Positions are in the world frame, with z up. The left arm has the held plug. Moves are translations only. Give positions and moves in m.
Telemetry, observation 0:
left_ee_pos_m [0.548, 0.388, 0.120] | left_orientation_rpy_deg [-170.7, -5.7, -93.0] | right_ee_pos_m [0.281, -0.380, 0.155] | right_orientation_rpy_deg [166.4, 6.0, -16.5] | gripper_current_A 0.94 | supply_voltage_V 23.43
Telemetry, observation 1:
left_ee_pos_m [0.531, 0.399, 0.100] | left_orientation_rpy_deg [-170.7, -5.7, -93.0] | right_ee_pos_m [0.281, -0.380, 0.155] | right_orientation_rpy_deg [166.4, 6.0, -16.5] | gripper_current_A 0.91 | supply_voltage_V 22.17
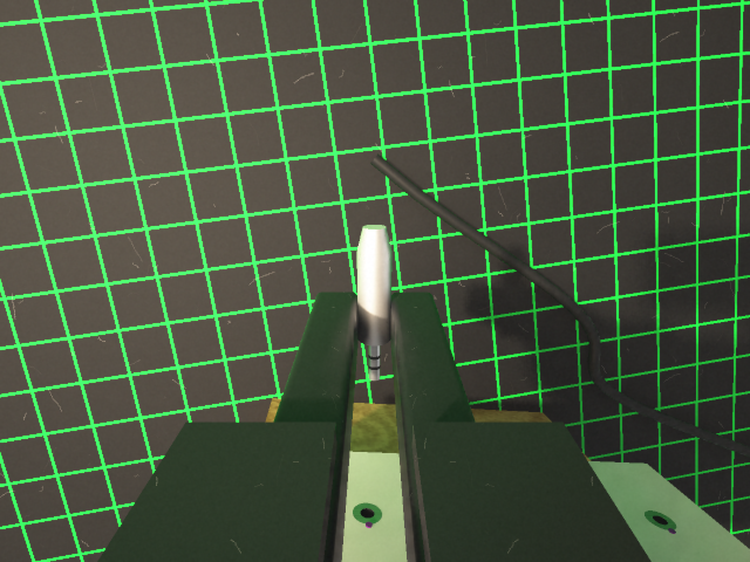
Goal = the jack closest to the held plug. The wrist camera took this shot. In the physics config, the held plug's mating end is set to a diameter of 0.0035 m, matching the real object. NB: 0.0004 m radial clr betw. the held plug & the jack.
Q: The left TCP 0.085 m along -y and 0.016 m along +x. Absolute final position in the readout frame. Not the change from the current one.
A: [0.547, 0.314, 0.100]
